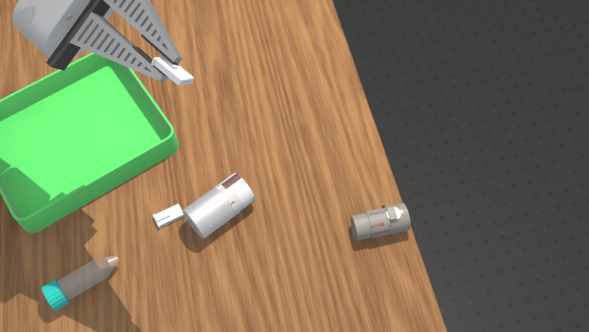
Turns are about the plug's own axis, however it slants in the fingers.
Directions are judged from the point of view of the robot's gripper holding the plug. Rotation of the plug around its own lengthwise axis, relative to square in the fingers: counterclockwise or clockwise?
clockwise
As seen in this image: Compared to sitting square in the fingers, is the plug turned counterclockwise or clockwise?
counterclockwise
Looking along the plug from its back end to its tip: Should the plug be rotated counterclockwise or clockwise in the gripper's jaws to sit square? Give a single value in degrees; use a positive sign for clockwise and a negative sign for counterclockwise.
-22.9
